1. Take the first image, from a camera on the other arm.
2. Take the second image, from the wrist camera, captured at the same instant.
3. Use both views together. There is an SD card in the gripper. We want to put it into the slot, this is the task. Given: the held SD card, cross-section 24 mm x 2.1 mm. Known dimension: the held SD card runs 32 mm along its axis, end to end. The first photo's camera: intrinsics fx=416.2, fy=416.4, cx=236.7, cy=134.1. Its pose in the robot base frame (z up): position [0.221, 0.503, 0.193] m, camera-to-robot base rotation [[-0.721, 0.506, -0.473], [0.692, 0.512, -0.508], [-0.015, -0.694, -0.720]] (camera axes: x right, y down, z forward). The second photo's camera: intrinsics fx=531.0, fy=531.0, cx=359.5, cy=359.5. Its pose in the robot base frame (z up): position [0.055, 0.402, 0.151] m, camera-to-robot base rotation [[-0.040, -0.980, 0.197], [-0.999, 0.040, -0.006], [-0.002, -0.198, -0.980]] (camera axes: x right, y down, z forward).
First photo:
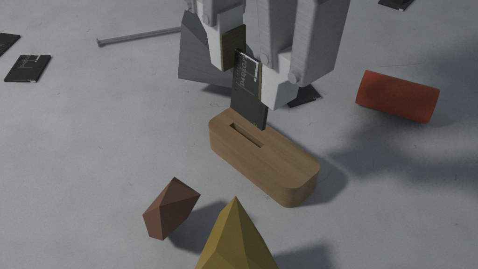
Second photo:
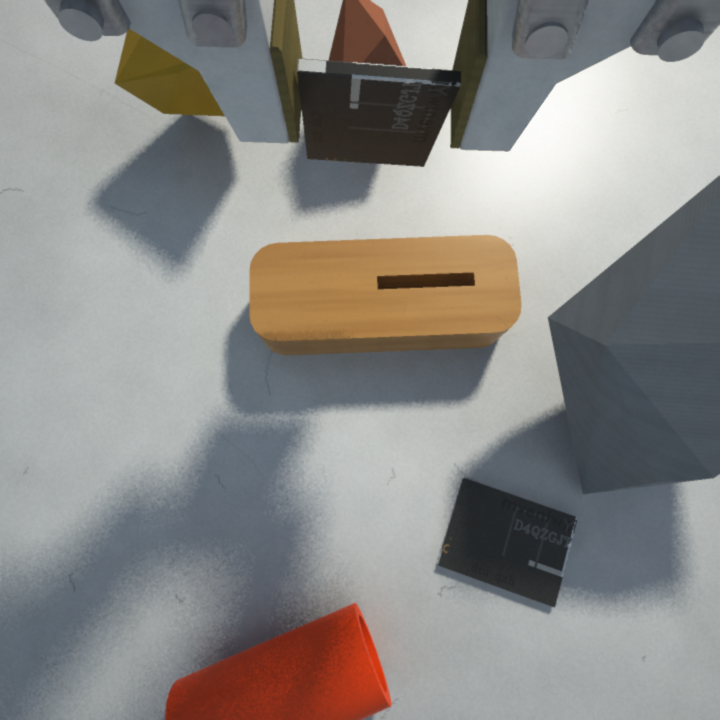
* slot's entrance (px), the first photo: [246, 134]
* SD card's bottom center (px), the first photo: [247, 118]
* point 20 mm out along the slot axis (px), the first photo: [246, 109]
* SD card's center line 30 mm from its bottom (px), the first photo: [253, 62]
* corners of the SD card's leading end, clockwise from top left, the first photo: [230, 107], [233, 106], [265, 129], [261, 131]
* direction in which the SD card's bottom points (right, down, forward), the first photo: [-0.08, 0.80, 0.60]
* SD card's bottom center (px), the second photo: [366, 158]
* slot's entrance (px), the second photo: [425, 280]
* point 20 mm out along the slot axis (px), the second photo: [436, 250]
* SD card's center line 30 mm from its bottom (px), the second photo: [379, 78]
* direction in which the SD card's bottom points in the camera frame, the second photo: [-0.05, 0.02, 1.00]
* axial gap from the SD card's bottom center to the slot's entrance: 33.9 mm
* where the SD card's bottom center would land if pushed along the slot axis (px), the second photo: [364, 230]
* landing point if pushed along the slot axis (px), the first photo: [246, 163]
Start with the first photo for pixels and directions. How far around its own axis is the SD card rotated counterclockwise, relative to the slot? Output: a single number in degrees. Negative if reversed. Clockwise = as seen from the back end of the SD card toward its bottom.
-5
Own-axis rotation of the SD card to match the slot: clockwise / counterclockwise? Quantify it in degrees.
counterclockwise, 5°
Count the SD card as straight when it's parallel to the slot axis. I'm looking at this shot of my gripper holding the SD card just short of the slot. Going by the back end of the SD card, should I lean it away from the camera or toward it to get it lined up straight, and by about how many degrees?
Toward the camera, 9°
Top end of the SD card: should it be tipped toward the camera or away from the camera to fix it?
toward
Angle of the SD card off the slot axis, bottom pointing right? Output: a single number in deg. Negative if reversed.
-6
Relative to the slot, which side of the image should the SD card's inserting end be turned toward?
Right
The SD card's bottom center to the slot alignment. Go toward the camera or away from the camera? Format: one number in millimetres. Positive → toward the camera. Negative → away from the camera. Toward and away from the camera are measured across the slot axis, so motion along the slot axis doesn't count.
-21.4
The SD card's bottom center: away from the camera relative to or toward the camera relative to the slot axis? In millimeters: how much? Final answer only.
toward, 21.4 mm
